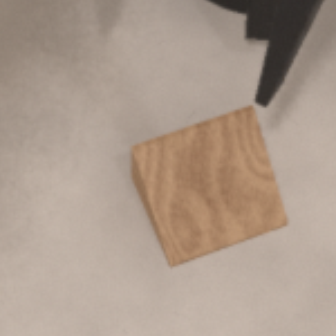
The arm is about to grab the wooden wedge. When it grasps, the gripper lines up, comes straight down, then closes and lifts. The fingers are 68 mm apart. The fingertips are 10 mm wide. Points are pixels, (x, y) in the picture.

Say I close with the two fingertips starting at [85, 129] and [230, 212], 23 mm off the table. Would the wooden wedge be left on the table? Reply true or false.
true
